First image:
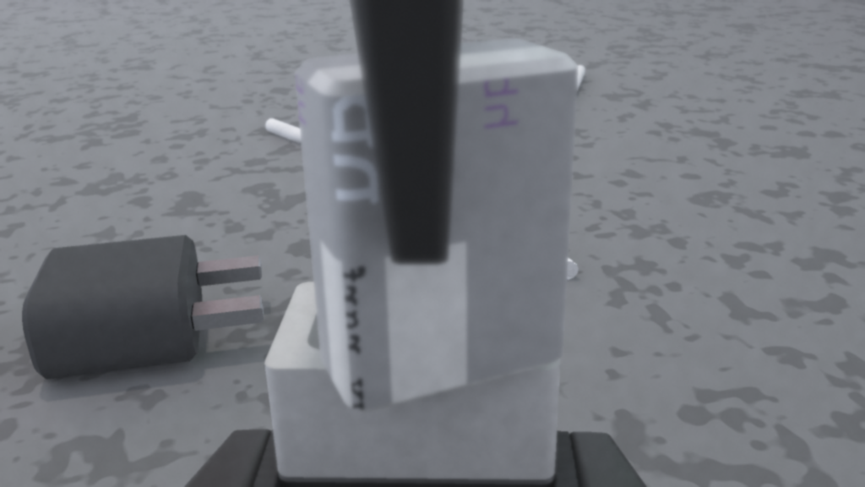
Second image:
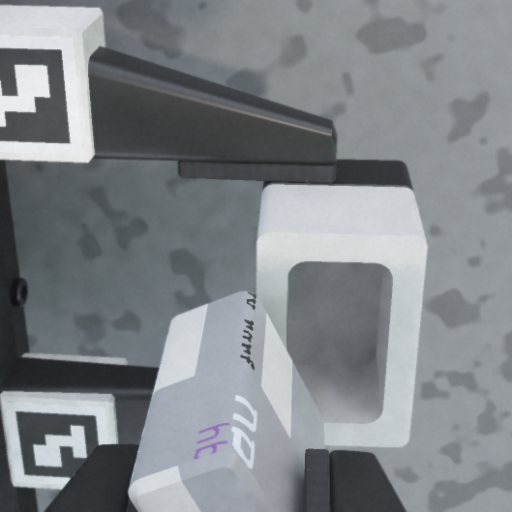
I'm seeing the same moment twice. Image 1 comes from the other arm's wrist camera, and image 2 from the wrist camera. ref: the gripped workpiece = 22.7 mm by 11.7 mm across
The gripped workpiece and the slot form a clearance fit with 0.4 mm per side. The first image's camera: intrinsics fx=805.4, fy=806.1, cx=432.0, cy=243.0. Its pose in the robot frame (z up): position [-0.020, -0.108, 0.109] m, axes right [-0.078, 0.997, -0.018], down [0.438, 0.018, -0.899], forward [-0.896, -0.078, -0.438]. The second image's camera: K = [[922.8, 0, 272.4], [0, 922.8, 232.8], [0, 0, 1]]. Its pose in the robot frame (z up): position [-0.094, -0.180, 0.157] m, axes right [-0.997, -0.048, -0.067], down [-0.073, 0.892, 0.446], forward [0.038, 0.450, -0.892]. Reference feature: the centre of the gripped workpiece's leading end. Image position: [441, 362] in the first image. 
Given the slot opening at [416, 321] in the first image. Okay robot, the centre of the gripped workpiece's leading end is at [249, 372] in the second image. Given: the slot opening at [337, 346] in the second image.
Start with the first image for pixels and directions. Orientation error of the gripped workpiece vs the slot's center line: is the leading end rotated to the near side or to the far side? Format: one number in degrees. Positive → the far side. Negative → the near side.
0
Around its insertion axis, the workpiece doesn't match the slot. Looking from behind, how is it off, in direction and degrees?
Counter-clockwise by 25°
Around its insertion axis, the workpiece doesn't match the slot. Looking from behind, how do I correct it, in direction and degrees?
Clockwise by 25°
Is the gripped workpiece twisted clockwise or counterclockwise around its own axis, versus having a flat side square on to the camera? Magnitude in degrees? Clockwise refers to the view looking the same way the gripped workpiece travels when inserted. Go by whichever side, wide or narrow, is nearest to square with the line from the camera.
counterclockwise, 23°
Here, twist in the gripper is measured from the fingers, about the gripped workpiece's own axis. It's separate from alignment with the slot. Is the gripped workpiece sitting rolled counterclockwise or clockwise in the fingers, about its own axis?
counterclockwise
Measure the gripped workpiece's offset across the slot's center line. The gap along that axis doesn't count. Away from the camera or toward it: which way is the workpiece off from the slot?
toward
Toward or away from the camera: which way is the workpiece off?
Toward the camera
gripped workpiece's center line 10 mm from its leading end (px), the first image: [440, 272]
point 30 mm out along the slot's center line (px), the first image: [407, 55]
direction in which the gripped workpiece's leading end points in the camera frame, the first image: [0.02, 0.91, 0.41]
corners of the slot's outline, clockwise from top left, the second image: [287, 260], [394, 263], [382, 424], [284, 421]
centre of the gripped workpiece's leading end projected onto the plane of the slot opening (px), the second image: [249, 365]
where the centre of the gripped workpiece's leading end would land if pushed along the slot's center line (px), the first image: [442, 373]
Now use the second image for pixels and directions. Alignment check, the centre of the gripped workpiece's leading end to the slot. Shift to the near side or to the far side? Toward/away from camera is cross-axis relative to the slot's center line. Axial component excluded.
near side
